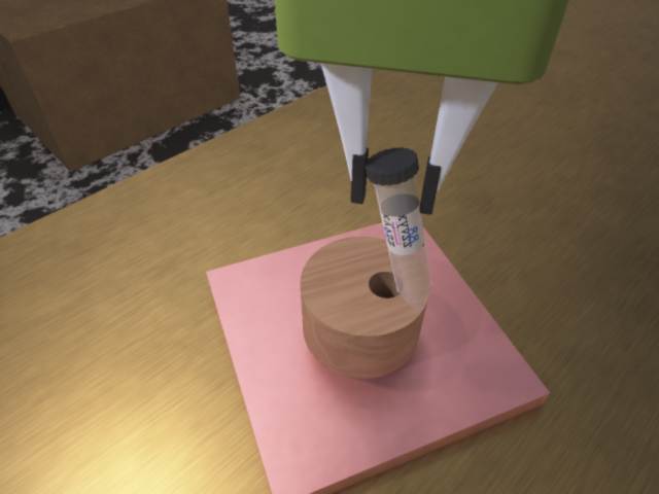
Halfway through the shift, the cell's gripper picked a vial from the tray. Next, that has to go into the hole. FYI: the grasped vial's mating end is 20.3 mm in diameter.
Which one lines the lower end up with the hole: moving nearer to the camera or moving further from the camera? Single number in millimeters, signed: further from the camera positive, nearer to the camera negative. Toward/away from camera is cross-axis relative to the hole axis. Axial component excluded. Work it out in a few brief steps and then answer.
Lower end at [418, 308], hole at [385, 284]
Gap along the axis ≈ 11.3 mm
Pushed straight in, it lands at [415, 319]
Its miss has a component of 28.8 px nearer to the camera
Scale that way ≈ 1.24 px/mm
Offset = 28.8 / 1.24 = 23.2 mm
So: 23.2
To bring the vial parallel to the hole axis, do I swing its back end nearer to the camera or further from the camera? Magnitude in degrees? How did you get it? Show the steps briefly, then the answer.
If it were straight, the vial would be seen about 38° from end-on
It's seen about 45° from end-on
Its back end leans 45 - 38 = 7° further from the camera, so its lower end points nearer to the camera
So: Nearer, 7 degrees
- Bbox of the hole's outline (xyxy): [368, 271, 403, 298]
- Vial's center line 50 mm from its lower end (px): [406, 242]
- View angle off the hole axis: 40 degrees
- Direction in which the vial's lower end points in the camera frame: [0.23, 0.78, 0.58]
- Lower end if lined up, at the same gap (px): [387, 273]
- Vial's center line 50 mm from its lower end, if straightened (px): [430, 250]
